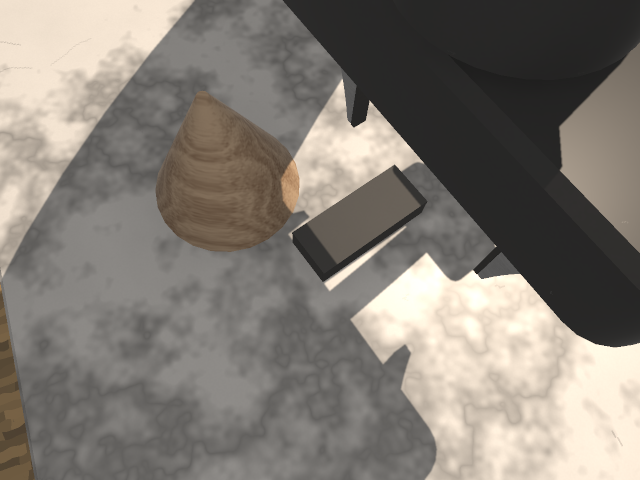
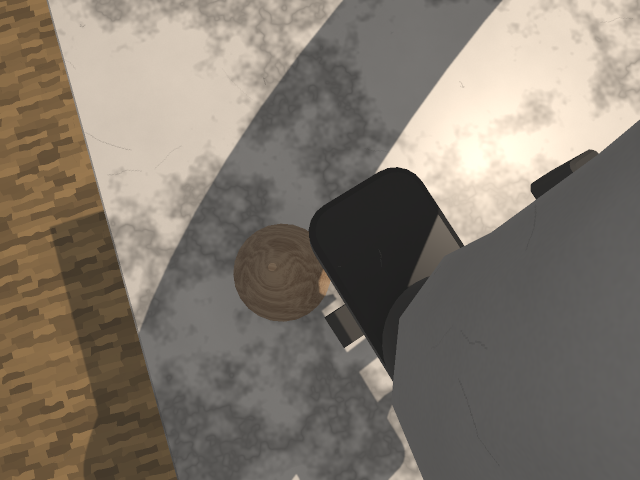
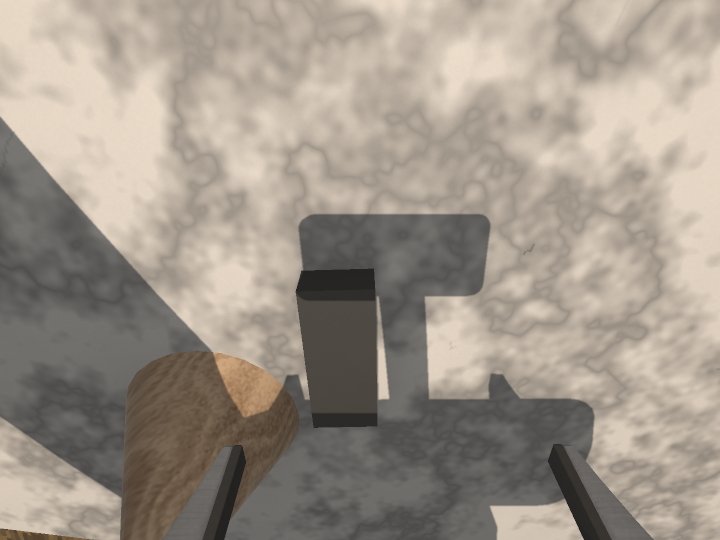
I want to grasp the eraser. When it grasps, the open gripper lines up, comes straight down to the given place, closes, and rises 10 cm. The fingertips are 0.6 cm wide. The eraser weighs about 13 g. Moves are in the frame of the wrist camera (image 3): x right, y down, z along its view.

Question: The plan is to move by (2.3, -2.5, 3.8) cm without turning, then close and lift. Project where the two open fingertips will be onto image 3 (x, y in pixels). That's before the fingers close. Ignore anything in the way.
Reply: (350, 319) and (564, 318)

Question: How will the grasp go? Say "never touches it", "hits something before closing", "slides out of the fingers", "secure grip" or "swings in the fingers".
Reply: hits something before closing

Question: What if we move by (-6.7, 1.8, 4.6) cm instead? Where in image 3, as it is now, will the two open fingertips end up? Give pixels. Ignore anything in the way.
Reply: (90, 443) and (290, 442)

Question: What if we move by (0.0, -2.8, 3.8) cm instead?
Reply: (279, 311) and (492, 310)

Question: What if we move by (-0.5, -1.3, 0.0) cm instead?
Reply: (222, 395) and (526, 394)

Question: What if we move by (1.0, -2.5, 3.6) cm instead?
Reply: (309, 321) and (526, 320)

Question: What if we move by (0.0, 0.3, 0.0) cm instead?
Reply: (244, 465) and (549, 464)
